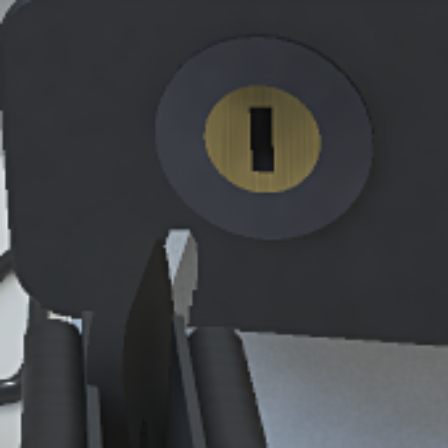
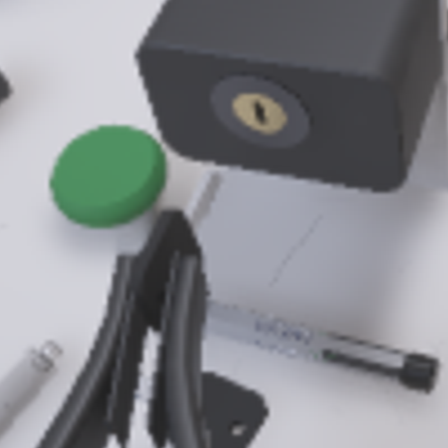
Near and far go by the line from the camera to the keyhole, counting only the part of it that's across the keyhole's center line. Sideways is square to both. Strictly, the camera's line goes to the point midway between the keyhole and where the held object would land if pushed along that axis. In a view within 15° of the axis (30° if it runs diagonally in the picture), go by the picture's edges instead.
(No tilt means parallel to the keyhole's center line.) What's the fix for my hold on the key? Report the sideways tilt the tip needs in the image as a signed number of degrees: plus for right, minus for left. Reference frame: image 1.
-2°
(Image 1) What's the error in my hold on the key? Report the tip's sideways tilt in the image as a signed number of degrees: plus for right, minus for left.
2°
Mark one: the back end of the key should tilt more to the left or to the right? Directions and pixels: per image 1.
right
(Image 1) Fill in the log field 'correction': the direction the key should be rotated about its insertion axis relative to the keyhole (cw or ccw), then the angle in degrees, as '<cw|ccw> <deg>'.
cw 4
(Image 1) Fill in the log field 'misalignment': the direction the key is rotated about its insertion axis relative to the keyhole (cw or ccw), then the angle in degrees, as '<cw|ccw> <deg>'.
ccw 4
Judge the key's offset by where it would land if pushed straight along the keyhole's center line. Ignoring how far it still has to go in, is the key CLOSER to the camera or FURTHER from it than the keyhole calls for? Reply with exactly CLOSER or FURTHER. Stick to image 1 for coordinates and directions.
FURTHER
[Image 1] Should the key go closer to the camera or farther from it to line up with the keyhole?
Closer
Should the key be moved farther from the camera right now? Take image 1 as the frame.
No
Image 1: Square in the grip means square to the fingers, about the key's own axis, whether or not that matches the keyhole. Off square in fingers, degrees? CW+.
-9°
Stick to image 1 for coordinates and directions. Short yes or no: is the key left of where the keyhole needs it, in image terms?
Yes
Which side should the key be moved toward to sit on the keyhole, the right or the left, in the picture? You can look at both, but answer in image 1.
right
